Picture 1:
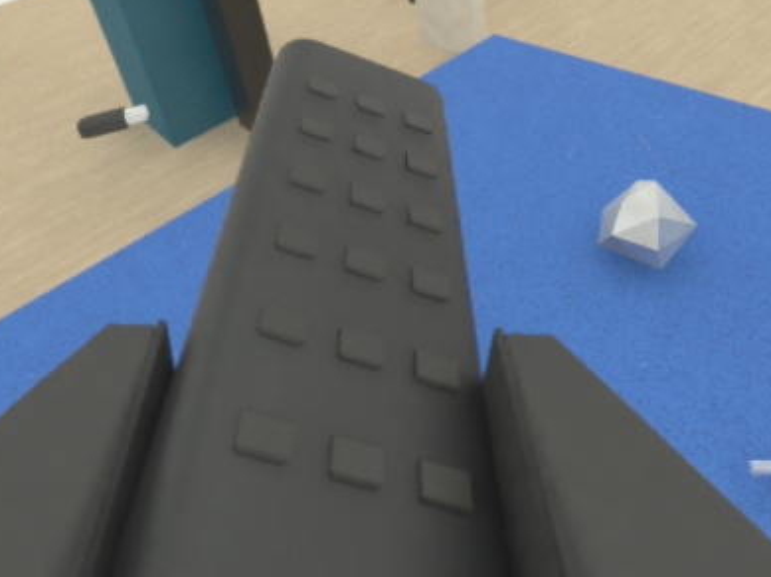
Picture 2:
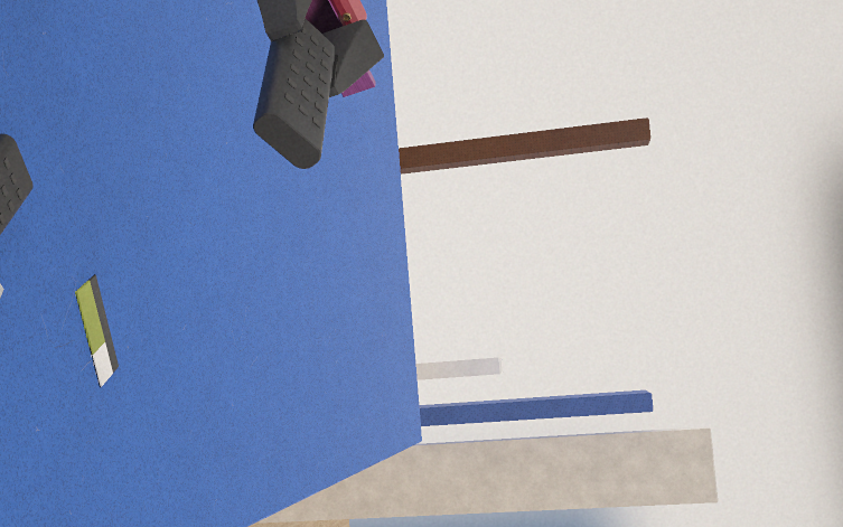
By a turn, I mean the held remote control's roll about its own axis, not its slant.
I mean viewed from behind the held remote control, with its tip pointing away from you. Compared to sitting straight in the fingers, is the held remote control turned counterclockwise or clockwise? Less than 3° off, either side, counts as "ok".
clockwise
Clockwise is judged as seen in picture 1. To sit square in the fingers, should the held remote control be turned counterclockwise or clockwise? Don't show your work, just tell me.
counterclockwise
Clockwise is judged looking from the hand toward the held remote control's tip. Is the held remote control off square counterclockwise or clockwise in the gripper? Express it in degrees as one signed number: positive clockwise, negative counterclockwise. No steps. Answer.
+20
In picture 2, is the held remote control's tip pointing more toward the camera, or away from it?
toward
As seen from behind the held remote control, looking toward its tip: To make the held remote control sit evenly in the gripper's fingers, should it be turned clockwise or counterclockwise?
counterclockwise
